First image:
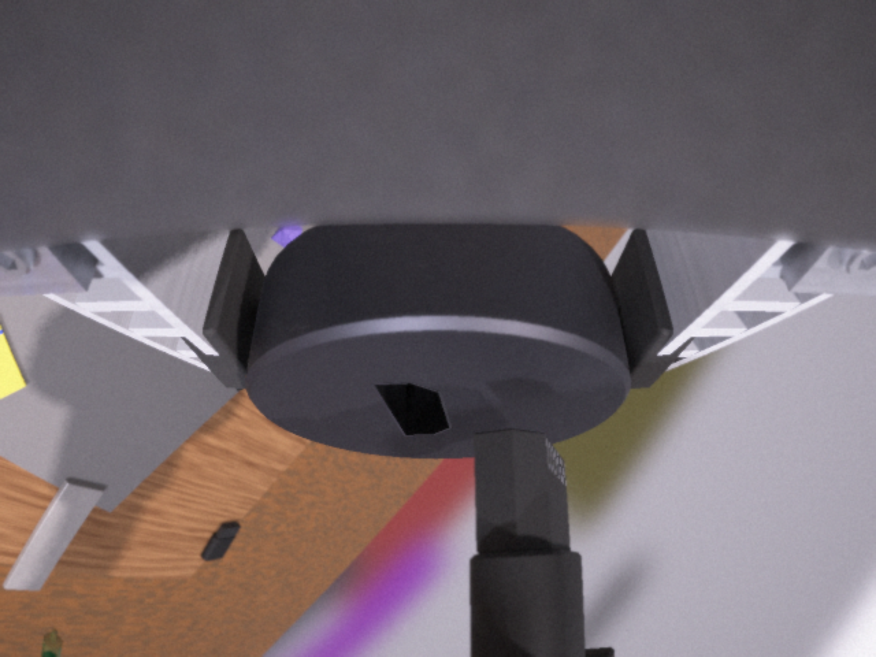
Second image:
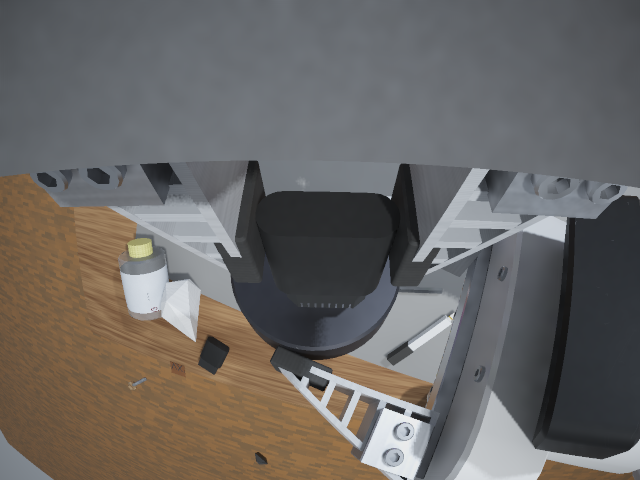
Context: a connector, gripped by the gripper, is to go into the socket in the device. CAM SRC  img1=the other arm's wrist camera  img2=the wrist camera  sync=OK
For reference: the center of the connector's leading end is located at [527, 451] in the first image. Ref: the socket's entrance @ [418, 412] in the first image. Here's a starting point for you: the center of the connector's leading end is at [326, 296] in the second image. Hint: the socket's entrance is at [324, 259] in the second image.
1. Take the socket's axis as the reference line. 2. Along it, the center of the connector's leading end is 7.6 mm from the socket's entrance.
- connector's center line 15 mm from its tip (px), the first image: [533, 568]
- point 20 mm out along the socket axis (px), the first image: [416, 552]
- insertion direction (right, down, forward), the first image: [0.00, -0.88, 0.47]
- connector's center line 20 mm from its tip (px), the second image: [326, 266]
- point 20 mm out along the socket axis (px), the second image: [325, 227]
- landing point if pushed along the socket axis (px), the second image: [325, 304]
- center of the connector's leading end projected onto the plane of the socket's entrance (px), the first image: [523, 395]
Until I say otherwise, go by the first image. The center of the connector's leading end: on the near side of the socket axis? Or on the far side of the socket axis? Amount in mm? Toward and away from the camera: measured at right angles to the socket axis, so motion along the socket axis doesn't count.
near side, 5.6 mm
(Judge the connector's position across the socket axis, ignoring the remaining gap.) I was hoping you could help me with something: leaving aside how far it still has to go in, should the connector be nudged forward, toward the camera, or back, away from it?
back
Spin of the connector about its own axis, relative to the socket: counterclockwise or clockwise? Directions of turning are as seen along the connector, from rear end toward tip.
counterclockwise
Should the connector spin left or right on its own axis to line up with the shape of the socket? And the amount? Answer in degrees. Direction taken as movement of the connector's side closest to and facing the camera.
right, 16°
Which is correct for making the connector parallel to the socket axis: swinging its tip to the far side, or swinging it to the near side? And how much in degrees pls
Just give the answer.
0°
